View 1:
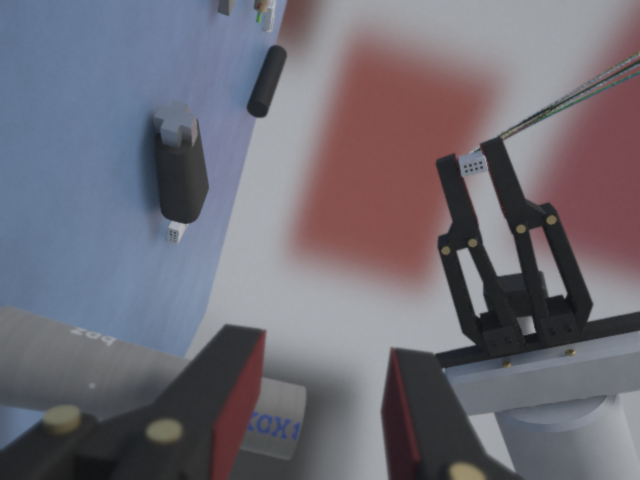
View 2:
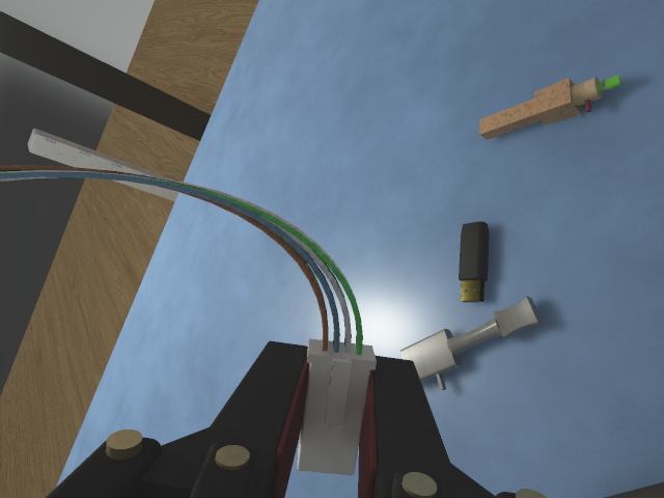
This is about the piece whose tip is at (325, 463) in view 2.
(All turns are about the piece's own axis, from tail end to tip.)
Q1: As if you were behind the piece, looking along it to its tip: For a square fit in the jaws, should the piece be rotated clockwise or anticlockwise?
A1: clockwise

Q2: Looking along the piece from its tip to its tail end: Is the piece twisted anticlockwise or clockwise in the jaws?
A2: clockwise
